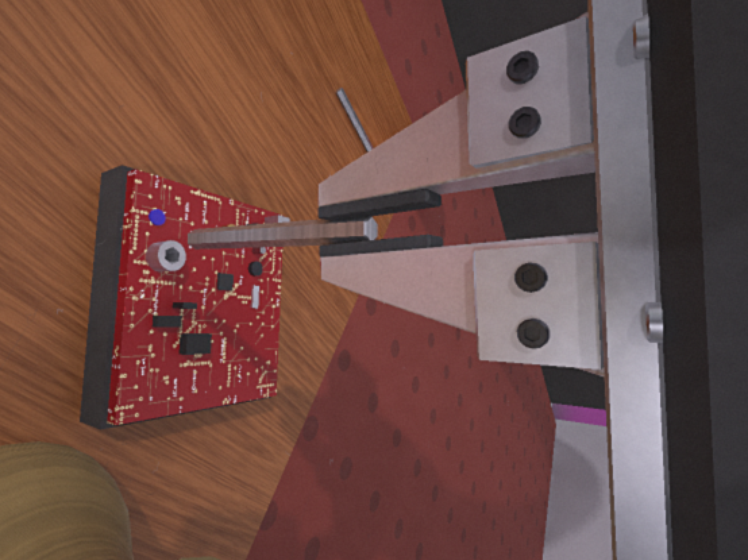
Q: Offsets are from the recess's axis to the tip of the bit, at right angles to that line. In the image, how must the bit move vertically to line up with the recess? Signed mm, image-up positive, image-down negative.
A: -4 mm
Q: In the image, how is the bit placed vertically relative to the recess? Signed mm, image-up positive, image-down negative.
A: +4 mm
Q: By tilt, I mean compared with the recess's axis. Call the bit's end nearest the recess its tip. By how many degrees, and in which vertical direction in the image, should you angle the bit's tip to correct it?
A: 3° down
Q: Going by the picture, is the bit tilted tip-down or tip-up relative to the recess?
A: tip-up
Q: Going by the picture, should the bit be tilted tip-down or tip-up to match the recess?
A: tip-down
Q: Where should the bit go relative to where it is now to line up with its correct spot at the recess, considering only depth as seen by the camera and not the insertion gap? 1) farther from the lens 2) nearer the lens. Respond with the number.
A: 1
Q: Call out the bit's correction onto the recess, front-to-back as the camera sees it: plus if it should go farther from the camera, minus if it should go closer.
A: +10 mm
